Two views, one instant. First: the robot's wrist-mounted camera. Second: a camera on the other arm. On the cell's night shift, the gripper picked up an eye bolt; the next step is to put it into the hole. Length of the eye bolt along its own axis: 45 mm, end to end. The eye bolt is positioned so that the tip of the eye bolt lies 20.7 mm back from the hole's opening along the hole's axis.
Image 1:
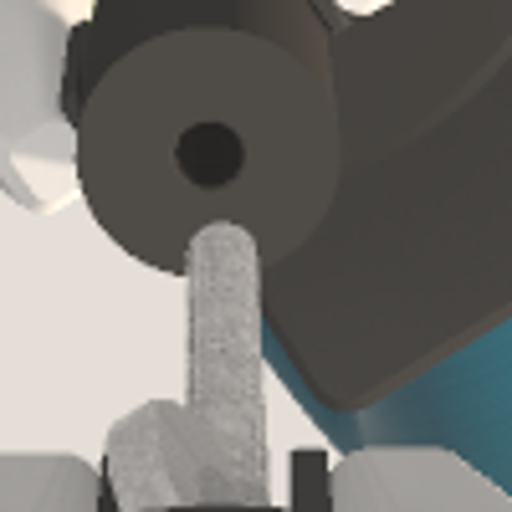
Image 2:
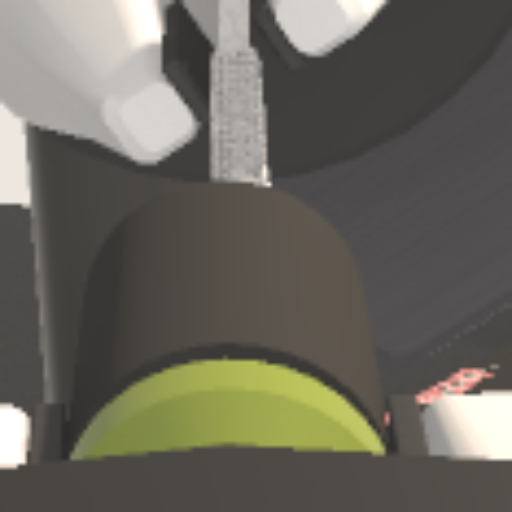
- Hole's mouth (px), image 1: (208, 155)
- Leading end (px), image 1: (222, 254)
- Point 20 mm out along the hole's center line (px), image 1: (209, 271)
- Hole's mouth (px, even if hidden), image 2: (224, 312)
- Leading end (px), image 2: (241, 203)
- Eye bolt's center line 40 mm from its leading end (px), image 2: (234, 36)
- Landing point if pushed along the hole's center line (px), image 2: (246, 323)
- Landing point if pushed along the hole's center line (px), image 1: (219, 135)
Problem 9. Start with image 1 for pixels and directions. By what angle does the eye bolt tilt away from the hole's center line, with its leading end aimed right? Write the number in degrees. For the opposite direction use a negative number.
0
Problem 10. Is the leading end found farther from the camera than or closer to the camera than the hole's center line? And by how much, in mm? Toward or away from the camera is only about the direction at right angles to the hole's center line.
Closer, 1.3 mm
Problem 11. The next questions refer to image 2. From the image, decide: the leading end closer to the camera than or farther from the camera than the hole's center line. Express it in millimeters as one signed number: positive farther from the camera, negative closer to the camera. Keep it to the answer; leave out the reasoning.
+0.7
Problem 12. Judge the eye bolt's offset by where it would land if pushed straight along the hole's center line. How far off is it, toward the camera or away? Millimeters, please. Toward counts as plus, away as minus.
-0.7 mm
